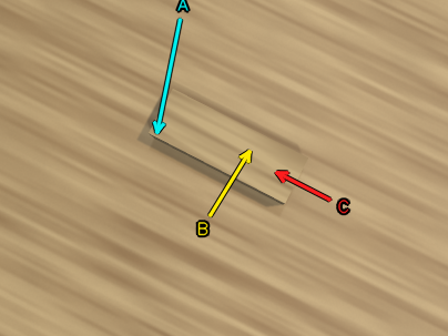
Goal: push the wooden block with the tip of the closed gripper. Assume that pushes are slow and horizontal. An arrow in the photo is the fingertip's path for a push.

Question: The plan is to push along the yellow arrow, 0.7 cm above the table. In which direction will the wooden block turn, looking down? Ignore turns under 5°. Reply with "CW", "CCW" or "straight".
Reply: CCW
